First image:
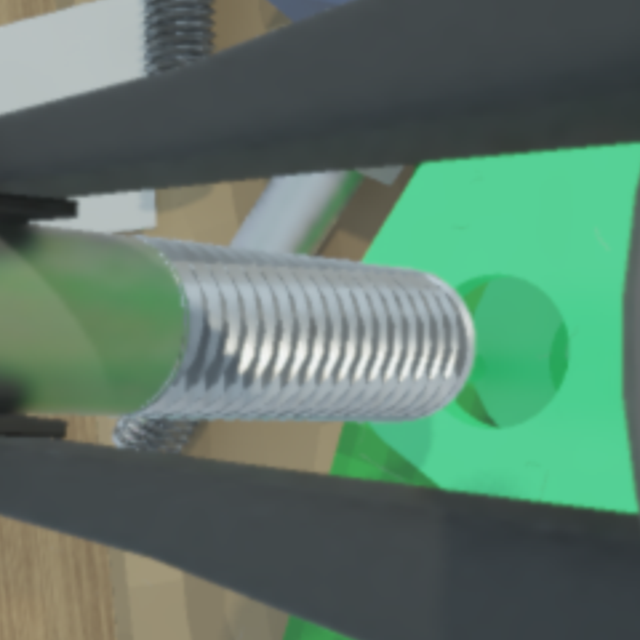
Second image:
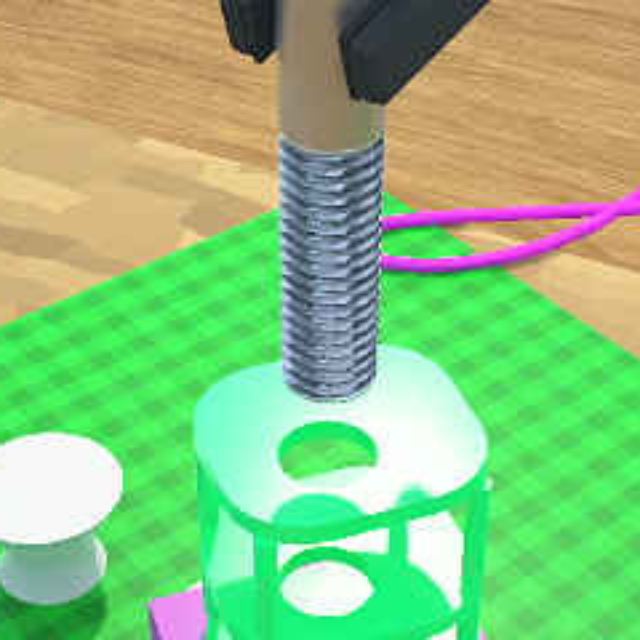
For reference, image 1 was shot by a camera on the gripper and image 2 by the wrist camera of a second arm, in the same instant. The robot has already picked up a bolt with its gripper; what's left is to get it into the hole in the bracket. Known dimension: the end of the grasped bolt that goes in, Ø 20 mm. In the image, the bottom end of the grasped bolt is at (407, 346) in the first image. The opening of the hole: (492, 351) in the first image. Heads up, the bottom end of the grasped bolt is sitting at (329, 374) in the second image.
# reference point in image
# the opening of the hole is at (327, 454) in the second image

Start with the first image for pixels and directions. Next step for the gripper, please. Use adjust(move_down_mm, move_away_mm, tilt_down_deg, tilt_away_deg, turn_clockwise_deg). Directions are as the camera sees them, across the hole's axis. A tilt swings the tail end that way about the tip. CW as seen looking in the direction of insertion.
adjust(-0.1, 0.0, 0, 0, 0)
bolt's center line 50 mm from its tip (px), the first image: (161, 328)
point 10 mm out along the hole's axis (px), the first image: (454, 348)
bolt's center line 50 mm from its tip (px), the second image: (330, 164)
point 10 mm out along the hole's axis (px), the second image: (328, 417)
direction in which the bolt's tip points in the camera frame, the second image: [-0.01, 0.81, 0.58]
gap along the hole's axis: 21.5 mm
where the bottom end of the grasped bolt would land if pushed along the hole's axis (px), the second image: (328, 454)
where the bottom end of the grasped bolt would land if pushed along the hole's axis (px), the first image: (492, 352)
